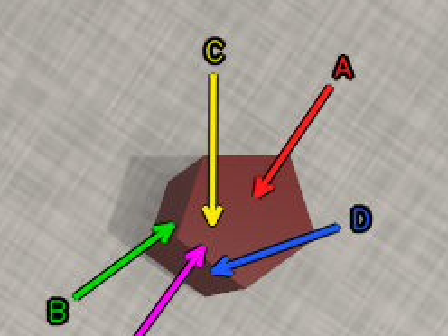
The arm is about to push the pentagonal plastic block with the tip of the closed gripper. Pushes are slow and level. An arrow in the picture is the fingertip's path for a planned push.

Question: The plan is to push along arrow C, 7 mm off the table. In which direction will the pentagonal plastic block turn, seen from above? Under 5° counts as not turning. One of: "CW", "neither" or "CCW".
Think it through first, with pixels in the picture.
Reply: The push goes from (213, 75) to (212, 222).
In the picture, it goes mostly down.
The center of mass is at (224, 224). Projected to the push's height, it's at (212, 230).
The push's line passes through the center of mass.
Pushing down, through the center of mass, slides it with almost no turn.
Answer: neither
